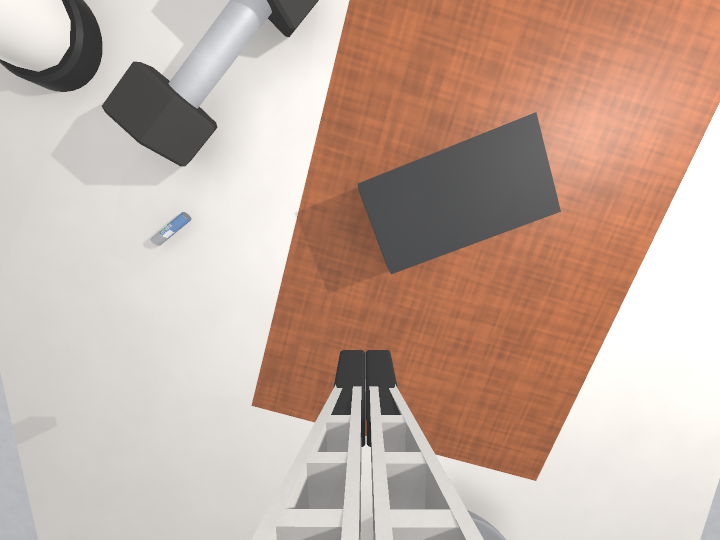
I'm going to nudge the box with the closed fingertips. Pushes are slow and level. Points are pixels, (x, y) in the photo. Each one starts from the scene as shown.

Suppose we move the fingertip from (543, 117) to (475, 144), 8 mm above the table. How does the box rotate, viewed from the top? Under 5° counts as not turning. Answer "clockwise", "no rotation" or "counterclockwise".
counterclockwise

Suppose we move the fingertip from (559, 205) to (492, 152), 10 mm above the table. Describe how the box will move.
It slides, and turns counterclockwise by about 20° (seen from above).

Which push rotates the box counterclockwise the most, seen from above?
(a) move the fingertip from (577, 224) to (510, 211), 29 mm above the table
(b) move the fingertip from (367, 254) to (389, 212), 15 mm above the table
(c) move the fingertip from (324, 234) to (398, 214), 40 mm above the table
(a)

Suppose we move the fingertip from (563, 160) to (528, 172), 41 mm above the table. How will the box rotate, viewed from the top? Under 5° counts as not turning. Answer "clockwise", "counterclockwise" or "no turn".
no turn

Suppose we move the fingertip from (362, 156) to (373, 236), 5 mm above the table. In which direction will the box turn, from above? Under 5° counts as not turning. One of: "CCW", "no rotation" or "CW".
CCW
